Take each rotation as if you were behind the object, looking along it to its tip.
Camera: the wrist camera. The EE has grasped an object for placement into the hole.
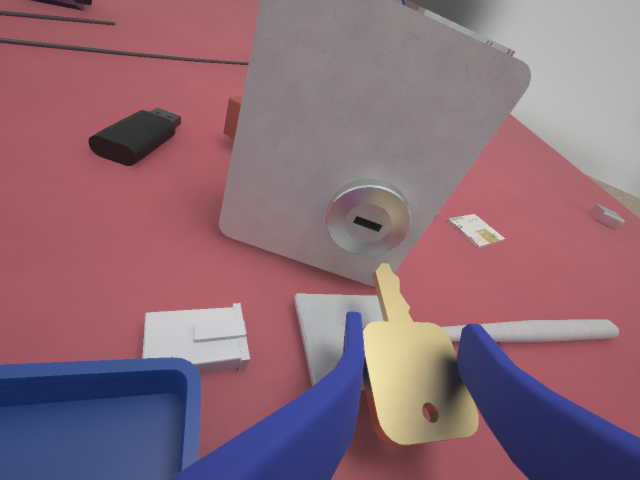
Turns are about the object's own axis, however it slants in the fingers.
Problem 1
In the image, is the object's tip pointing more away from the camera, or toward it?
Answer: Away
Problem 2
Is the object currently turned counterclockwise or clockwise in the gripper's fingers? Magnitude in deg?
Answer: 19° clockwise
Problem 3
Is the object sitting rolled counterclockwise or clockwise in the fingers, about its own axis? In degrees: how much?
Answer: 19° clockwise
